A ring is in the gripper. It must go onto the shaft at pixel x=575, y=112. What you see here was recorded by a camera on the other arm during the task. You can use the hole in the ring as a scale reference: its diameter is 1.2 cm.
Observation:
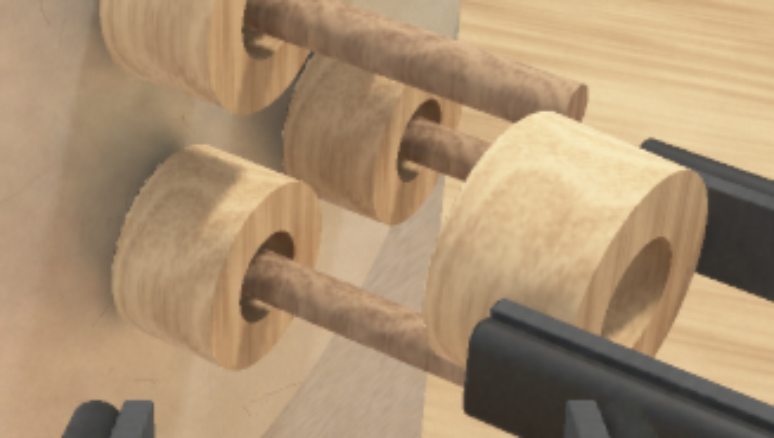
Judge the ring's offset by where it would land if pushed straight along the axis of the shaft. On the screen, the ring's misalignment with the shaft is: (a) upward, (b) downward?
(b) downward
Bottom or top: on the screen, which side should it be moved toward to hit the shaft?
top
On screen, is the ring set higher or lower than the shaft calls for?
lower
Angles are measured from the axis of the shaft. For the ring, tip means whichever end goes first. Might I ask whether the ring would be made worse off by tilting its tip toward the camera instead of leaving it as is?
No
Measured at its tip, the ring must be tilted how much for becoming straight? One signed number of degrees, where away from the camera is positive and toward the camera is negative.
-5°
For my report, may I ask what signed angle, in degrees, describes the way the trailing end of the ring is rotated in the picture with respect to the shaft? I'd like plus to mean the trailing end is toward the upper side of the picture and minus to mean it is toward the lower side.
-3°
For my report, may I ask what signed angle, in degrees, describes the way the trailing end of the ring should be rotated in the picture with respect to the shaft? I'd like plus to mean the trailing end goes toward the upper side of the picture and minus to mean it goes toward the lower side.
+3°
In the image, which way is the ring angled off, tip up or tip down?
Tip up
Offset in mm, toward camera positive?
19.1 mm
